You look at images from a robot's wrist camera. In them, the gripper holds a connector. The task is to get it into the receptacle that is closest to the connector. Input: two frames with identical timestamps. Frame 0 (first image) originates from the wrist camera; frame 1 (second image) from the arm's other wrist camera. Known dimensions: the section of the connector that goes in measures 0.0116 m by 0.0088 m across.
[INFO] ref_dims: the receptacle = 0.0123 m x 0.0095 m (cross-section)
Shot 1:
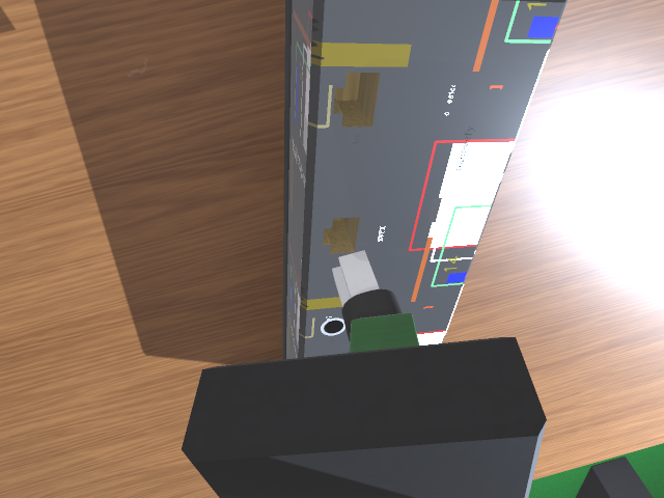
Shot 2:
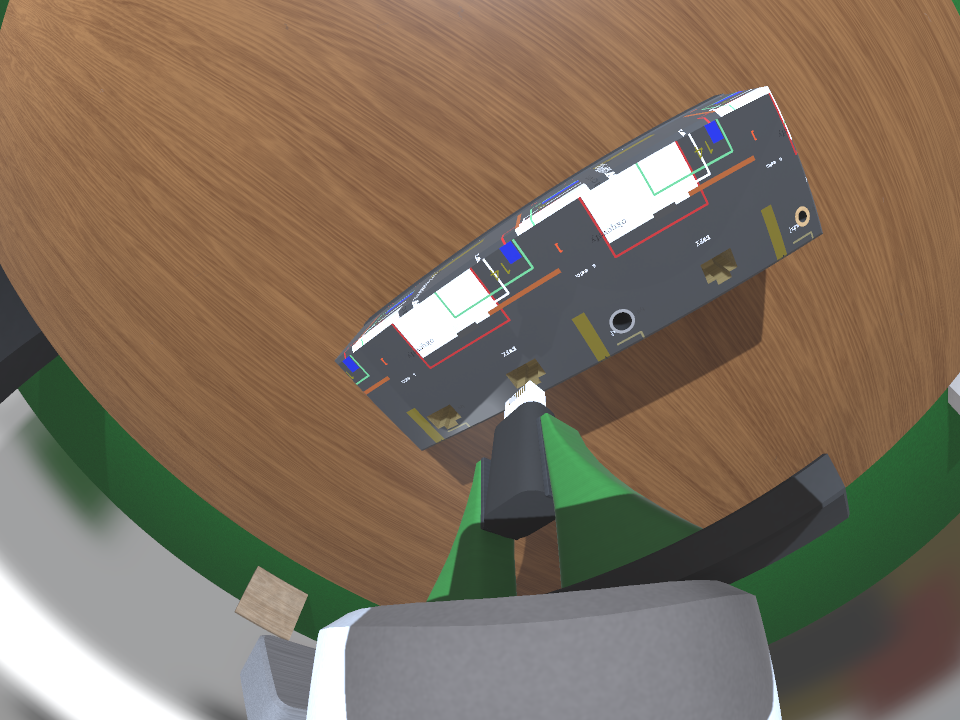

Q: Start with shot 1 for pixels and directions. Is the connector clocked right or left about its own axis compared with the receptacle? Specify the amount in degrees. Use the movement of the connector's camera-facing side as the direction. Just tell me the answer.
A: Left, 14°
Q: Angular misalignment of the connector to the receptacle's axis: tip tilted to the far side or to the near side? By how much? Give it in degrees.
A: Near side, 3°
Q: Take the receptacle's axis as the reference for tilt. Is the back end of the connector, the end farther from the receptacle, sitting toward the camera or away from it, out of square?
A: Away from it
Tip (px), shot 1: (354, 268)
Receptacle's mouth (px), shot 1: (344, 235)
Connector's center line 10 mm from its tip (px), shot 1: (364, 298)
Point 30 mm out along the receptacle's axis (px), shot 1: (372, 319)
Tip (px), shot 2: (525, 397)
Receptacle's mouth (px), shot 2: (525, 373)
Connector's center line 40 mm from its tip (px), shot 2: (523, 489)
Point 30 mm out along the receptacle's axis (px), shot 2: (522, 430)
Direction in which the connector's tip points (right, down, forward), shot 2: [0.10, -0.47, 0.88]
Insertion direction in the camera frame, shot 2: [0.13, -0.51, 0.85]
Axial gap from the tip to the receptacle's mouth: 13 mm
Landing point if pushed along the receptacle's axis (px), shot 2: (526, 374)
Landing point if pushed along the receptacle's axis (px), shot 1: (343, 235)
